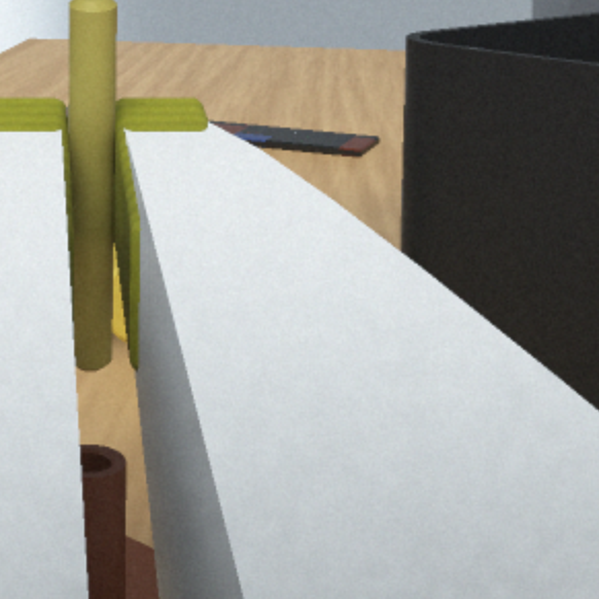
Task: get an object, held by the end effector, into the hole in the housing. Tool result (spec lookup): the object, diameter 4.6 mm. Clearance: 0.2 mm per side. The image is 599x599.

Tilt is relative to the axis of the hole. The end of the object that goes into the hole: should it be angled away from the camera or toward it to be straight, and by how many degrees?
Toward the camera, 13°
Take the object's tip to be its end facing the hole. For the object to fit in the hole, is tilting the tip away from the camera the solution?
No
